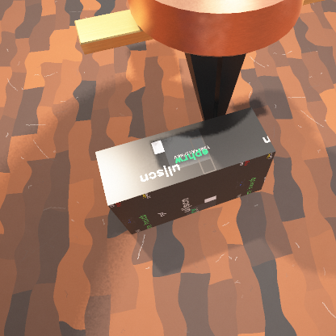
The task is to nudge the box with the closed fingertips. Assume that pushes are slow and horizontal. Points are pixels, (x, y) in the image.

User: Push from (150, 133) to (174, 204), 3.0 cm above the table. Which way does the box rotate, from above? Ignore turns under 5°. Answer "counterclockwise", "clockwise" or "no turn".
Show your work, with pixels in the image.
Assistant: In the image, it goes mostly down.
The center of mass is at (189, 173).
The push's line passes left of the center of mass.
Pushing down, left of the center of mass, turns it counterclockwise.
Answer: counterclockwise
